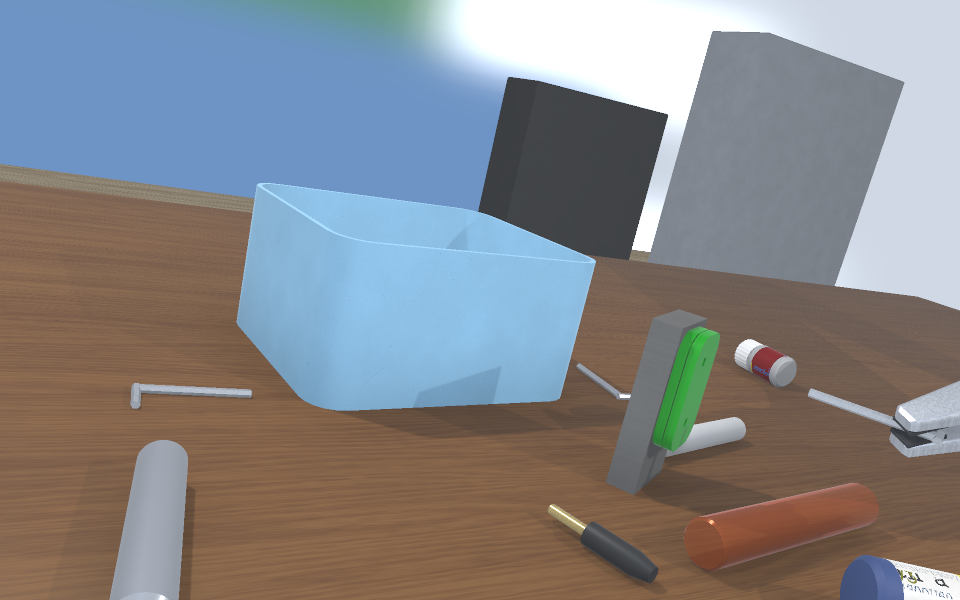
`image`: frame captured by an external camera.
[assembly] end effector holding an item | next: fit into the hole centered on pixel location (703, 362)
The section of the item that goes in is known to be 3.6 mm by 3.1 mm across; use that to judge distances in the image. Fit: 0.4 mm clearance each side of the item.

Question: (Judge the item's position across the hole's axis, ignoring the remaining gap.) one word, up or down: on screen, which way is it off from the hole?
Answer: up
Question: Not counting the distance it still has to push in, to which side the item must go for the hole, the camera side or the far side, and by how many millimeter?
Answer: To the camera side, 9 mm.
